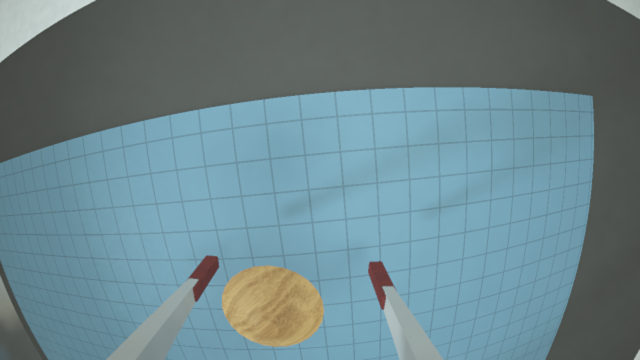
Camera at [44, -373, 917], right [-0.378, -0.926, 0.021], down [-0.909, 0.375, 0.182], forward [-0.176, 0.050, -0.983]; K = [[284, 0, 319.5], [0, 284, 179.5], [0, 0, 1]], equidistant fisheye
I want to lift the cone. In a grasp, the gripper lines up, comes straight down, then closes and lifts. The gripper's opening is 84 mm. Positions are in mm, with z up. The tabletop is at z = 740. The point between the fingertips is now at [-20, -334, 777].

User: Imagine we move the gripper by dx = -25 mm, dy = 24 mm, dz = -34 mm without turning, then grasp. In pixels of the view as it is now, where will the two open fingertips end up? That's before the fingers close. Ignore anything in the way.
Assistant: [222, 279] and [339, 284]

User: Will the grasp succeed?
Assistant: No

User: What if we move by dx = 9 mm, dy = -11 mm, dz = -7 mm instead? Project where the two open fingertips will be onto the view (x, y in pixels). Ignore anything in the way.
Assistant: [232, 237] and [379, 241]
